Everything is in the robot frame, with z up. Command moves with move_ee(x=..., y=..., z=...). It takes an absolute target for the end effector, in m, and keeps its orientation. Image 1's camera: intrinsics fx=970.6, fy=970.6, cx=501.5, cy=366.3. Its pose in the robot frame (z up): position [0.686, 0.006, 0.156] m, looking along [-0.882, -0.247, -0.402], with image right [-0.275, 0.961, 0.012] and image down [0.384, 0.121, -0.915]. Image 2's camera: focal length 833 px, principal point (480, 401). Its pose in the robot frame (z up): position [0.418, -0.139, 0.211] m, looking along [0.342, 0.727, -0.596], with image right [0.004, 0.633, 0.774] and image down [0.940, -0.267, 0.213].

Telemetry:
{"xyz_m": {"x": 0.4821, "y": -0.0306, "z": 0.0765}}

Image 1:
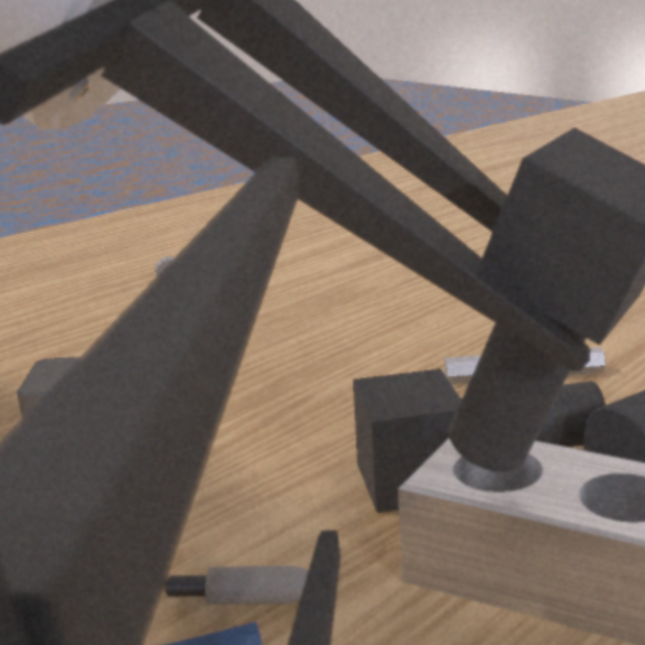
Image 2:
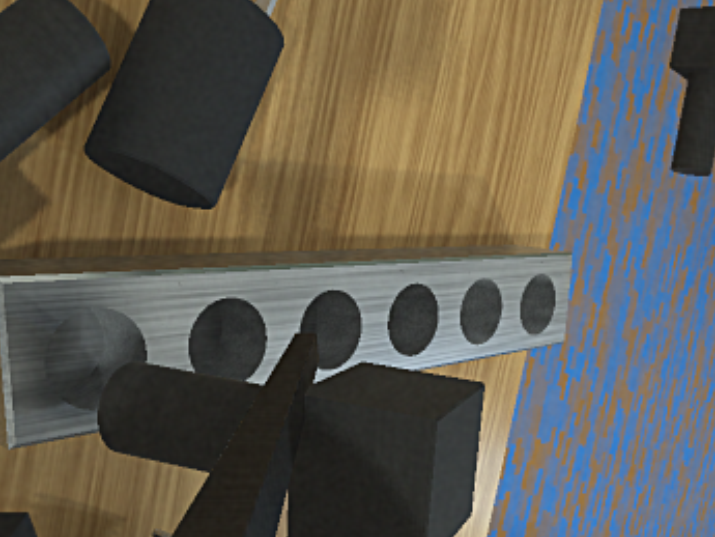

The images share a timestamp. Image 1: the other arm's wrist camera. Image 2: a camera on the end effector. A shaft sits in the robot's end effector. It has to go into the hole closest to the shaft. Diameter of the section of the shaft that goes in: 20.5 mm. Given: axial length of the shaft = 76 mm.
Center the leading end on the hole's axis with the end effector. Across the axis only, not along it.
move_ee(x=0.4734, y=-0.0303, z=0.0765)
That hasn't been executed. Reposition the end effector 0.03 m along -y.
move_ee(x=0.4821, y=-0.0606, z=0.0765)
